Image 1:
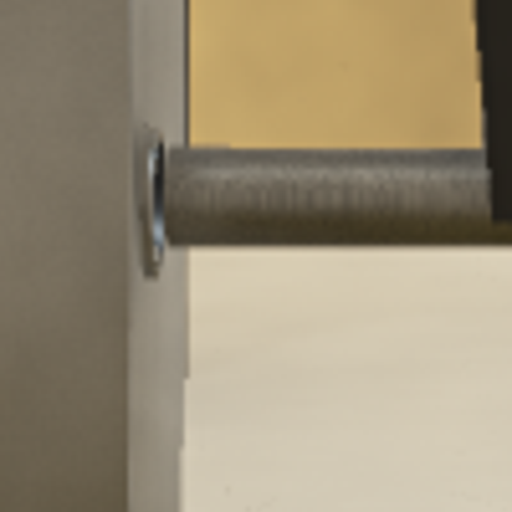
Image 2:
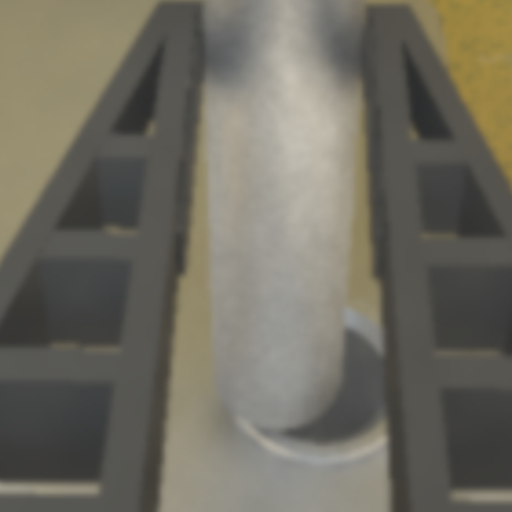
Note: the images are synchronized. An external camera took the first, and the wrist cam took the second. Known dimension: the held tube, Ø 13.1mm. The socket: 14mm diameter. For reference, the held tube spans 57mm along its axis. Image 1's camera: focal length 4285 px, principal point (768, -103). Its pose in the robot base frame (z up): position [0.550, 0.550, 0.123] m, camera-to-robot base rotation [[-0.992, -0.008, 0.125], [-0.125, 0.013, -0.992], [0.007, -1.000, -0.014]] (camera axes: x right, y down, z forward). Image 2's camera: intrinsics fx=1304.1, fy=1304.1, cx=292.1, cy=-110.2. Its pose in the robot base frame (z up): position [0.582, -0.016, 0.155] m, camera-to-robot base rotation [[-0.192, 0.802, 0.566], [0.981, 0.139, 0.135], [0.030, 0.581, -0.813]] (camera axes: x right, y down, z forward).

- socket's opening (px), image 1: (159, 202)
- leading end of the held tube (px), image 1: (168, 197)
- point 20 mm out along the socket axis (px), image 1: (315, 203)
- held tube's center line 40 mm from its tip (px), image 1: (476, 198)
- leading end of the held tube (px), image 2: (277, 370)
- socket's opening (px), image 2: (320, 370)
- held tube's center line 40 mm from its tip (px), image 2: (283, 85)
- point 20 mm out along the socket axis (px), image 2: (327, 243)
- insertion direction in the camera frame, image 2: [-0.02, 0.81, 0.58]
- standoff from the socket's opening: 1 mm
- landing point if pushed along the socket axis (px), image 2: (277, 374)
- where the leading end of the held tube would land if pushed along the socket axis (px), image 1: (162, 197)

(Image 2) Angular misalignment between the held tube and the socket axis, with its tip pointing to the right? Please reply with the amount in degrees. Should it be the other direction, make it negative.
0

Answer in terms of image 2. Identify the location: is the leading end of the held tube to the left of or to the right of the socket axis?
left

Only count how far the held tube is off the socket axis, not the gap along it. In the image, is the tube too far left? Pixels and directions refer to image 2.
Yes
